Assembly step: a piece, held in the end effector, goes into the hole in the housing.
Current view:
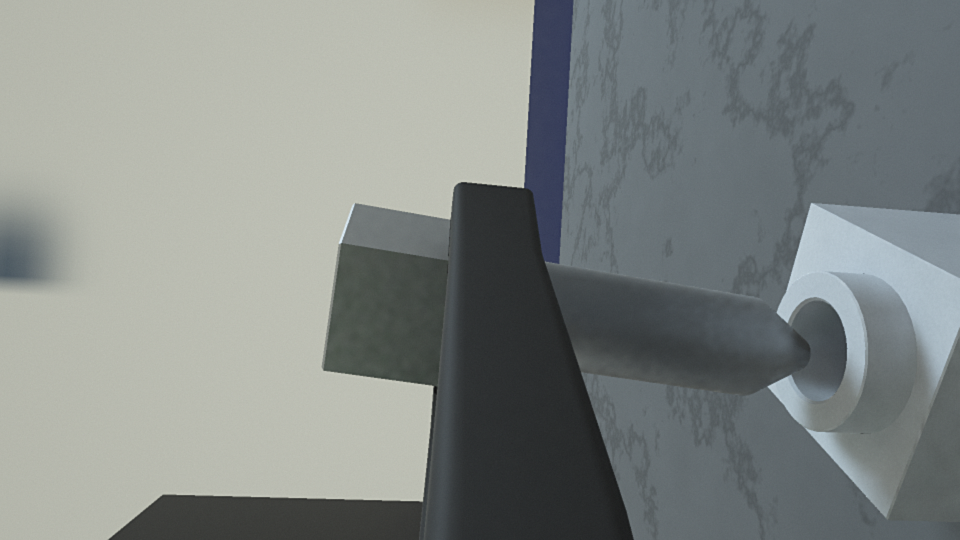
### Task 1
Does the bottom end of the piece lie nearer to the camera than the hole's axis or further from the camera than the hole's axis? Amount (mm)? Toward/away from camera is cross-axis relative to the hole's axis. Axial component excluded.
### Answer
further, 1 mm

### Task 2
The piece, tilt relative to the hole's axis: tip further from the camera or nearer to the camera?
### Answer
further

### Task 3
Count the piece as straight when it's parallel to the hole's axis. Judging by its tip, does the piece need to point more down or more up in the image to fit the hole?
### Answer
up

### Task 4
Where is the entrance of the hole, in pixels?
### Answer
[812, 350]

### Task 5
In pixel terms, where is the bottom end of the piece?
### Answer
[801, 354]

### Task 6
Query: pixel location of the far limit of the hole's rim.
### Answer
[784, 348]

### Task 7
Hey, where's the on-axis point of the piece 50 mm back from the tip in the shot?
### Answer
[608, 324]

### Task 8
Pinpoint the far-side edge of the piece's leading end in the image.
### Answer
[792, 353]

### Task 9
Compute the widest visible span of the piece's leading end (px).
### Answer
30 px

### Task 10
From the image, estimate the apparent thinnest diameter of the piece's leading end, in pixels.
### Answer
18 px

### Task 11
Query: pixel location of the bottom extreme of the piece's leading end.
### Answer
[799, 369]

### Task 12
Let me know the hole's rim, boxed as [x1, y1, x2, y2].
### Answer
[784, 300, 845, 401]

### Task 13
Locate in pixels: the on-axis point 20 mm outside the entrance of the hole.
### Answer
[735, 346]

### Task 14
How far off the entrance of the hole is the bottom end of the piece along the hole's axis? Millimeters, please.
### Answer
2 mm

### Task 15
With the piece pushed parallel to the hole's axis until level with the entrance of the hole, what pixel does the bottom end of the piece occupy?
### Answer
[810, 354]

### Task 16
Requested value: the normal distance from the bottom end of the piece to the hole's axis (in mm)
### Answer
1 mm
